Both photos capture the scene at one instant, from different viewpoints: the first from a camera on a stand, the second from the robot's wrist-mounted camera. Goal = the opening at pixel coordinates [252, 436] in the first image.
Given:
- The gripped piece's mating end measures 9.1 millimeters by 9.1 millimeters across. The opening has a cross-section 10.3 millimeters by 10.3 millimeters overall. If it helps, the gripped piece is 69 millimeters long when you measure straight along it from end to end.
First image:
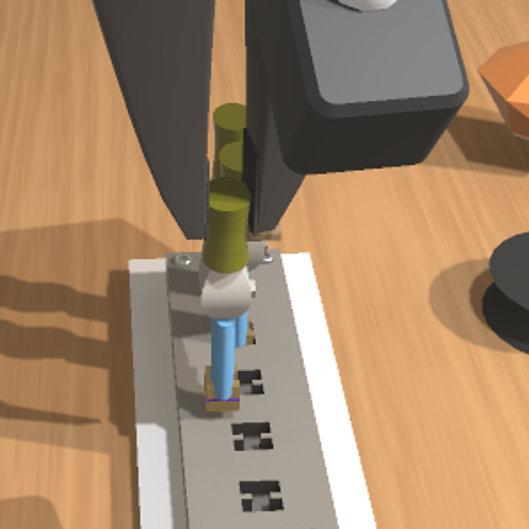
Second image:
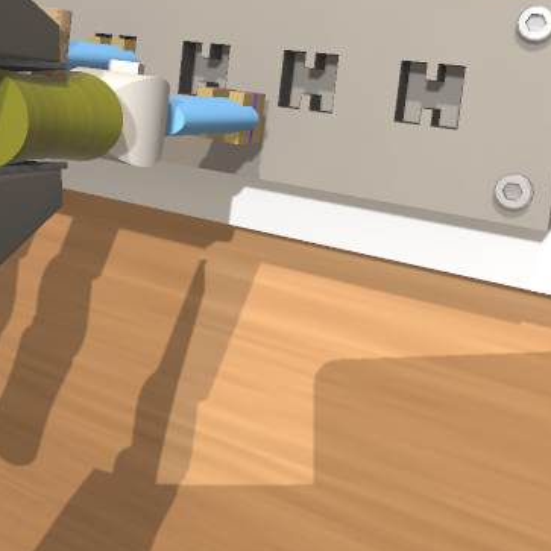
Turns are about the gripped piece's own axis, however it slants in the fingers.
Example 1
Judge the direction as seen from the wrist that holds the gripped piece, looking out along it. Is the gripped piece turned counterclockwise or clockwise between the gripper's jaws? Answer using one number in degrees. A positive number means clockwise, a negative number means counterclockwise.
9

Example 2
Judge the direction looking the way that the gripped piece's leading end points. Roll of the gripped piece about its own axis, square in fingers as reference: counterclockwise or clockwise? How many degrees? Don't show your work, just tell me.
9° clockwise

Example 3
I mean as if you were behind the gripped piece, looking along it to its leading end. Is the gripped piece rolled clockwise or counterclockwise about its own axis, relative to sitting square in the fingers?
Clockwise

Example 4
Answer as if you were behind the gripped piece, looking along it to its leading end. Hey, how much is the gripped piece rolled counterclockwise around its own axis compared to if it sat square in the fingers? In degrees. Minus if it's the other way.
-9
